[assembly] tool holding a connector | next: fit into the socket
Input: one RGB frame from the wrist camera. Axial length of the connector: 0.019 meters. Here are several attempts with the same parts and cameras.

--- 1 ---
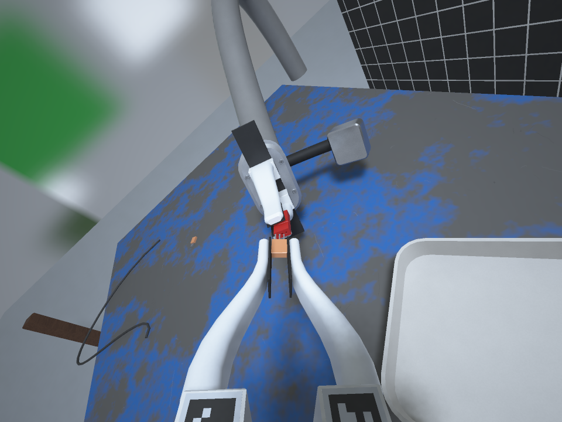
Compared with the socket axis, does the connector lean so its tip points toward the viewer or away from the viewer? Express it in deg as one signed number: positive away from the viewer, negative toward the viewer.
0.2
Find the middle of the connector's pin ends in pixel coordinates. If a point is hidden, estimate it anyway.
(279, 234)

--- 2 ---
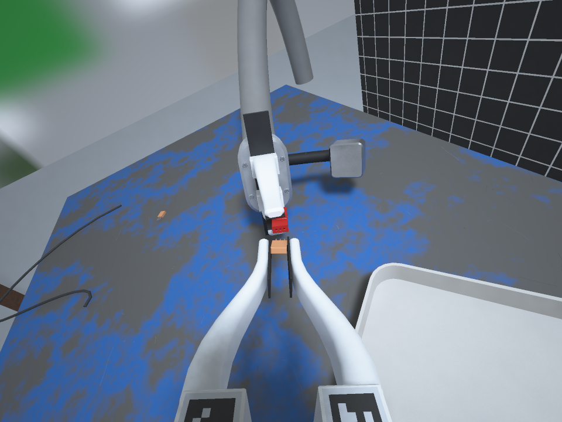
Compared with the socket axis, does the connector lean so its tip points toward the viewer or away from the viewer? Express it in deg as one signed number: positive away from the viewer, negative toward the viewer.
18.9
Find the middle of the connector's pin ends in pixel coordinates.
(280, 239)

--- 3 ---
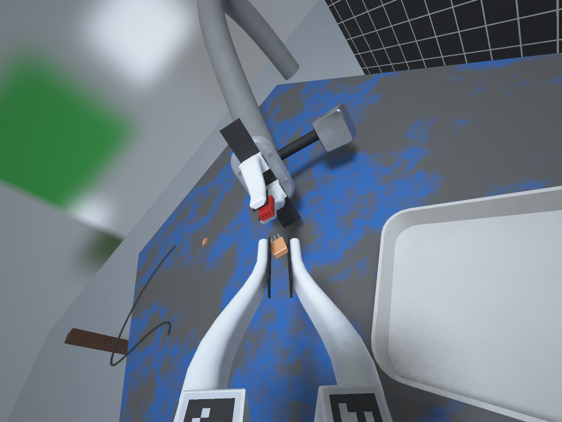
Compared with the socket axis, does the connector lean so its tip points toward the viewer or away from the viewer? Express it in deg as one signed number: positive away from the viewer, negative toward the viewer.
7.5
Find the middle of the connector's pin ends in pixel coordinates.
(274, 236)

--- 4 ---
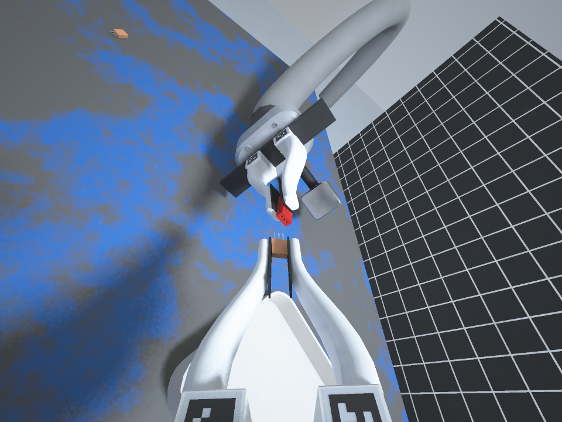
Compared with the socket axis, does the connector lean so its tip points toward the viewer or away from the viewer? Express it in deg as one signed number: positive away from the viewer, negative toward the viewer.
1.2
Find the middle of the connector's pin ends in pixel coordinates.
(278, 233)

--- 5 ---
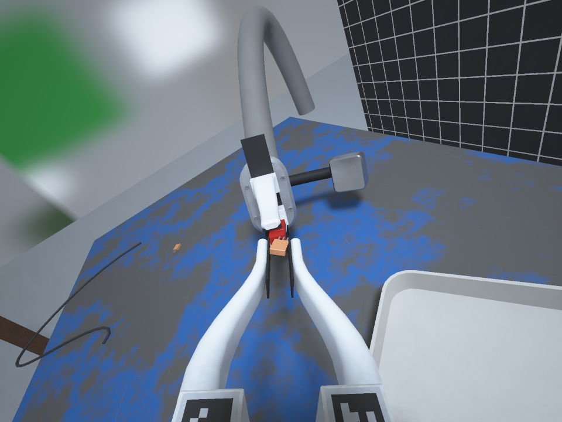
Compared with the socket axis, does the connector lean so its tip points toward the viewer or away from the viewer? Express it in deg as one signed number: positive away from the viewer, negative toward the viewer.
4.1
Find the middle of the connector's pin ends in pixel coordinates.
(284, 237)

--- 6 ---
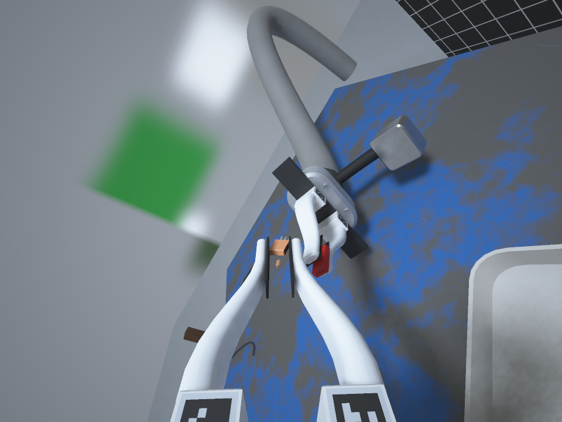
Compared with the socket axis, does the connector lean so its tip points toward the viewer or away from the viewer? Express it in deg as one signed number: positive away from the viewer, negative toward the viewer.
9.7
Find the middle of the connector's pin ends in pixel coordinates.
(286, 237)
